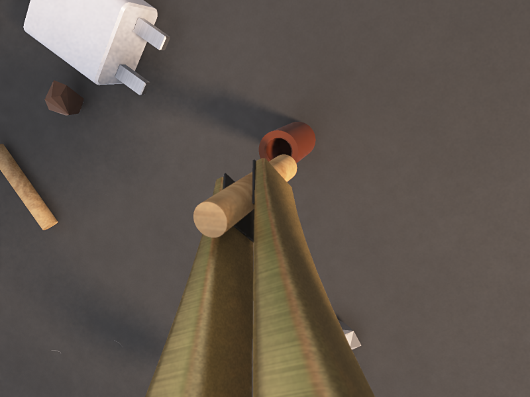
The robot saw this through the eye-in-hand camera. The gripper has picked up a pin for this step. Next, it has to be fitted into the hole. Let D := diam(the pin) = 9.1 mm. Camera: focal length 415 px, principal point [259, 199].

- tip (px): [284, 167]
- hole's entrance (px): [278, 151]
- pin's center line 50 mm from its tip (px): [217, 214]
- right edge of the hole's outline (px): [290, 152]
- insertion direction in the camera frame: [0.34, -0.28, 0.90]
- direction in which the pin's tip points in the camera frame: [0.38, -0.30, 0.87]
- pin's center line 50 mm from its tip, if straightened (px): [226, 210]

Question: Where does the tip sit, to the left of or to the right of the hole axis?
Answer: right

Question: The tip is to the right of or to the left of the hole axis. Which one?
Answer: right

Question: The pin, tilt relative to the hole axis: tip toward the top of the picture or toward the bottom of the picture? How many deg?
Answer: up, 2°

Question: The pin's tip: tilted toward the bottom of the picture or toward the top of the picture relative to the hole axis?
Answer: up

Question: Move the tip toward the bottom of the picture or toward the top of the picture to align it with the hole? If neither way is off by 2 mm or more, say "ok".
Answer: up

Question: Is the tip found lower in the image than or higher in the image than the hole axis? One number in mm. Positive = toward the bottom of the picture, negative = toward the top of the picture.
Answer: 3.8
